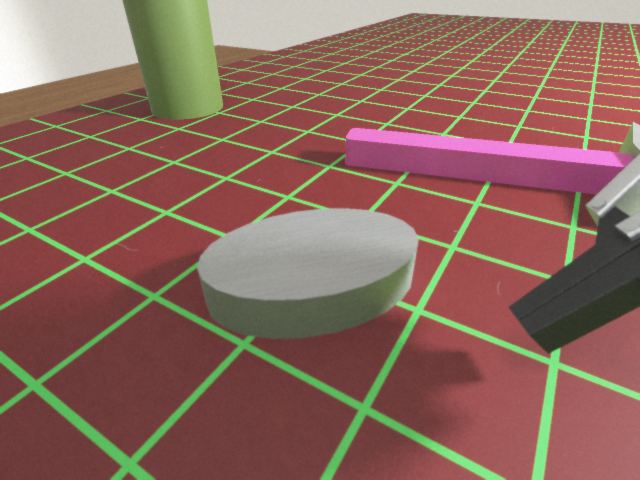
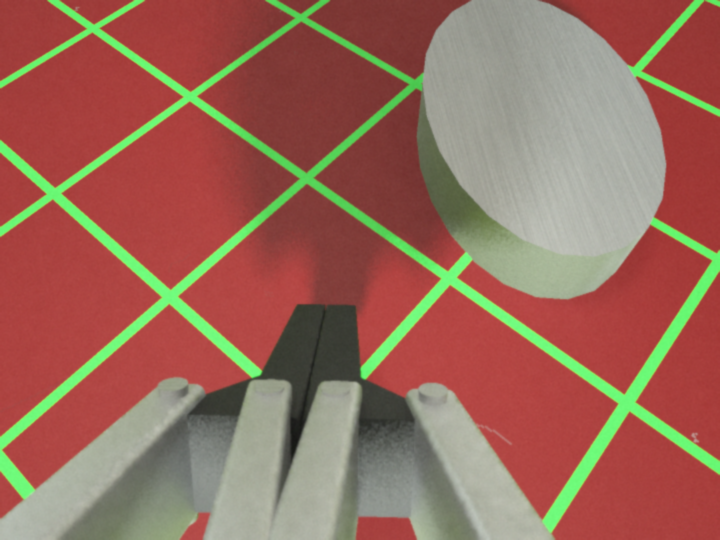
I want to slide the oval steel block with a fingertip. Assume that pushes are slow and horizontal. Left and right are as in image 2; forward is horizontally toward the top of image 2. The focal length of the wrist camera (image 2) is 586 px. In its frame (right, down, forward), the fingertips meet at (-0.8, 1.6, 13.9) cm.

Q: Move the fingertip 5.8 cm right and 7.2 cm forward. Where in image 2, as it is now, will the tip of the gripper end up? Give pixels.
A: (528, 116)

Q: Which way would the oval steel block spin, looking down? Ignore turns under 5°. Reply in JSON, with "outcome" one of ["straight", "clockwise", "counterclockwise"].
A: {"outcome": "straight"}

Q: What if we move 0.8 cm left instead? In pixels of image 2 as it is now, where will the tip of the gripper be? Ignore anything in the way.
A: (291, 339)

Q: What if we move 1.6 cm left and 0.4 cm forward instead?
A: (261, 321)

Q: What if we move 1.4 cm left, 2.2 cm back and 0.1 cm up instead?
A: (259, 431)

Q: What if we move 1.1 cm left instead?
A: (281, 339)

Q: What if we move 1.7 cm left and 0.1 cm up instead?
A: (255, 338)

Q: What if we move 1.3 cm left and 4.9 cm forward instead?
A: (283, 177)

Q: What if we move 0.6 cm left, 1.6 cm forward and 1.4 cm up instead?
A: (300, 250)
